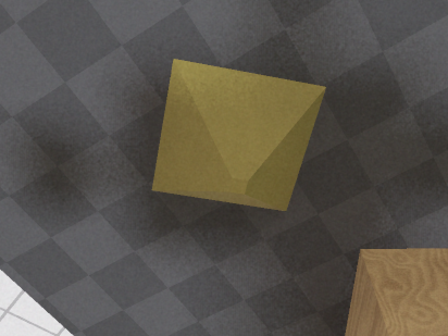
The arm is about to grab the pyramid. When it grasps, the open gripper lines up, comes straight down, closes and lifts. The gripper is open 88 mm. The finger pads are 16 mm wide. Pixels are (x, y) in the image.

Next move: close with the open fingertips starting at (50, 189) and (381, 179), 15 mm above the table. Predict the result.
It slips out of the fingers as they lift.
